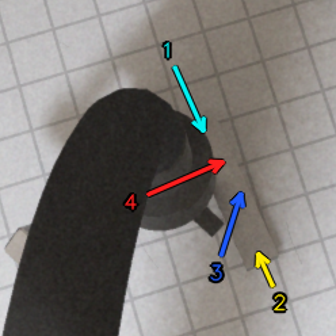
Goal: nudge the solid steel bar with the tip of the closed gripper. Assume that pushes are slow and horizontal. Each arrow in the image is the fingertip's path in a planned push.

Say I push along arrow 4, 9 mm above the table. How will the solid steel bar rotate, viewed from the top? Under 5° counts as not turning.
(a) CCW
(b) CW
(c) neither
b
